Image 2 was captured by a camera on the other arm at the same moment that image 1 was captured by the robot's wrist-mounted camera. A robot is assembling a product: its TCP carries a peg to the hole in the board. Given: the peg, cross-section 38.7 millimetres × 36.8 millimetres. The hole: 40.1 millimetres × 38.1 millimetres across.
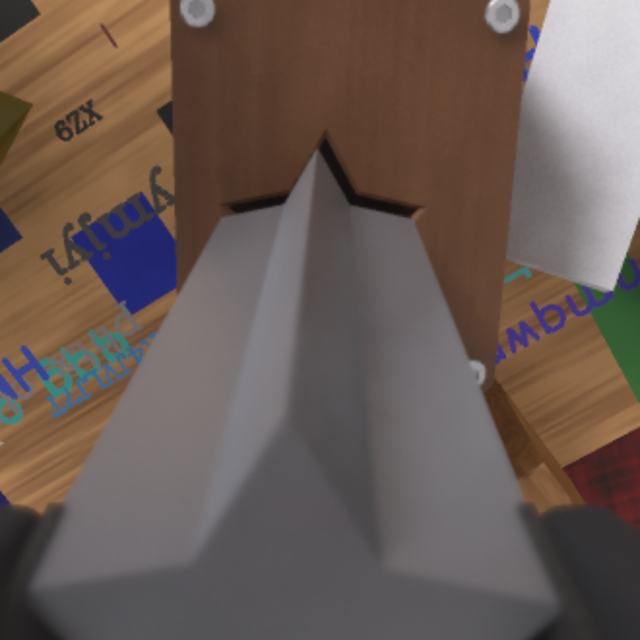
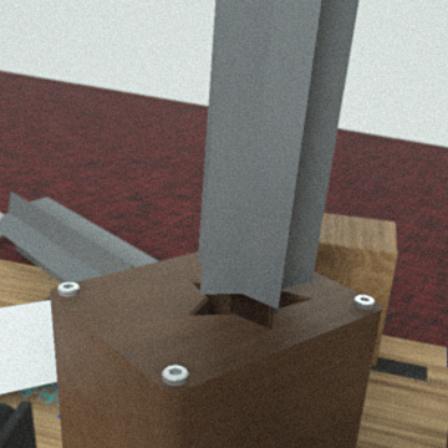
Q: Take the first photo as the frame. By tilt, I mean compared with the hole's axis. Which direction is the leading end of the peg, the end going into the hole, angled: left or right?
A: right

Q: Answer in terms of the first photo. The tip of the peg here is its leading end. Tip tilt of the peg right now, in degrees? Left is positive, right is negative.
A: -2°

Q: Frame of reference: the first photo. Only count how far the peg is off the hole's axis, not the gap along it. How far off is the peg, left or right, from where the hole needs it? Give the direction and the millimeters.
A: 1.5 mm left

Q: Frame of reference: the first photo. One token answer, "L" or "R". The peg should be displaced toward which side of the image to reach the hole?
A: R

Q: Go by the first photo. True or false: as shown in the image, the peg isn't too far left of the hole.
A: False
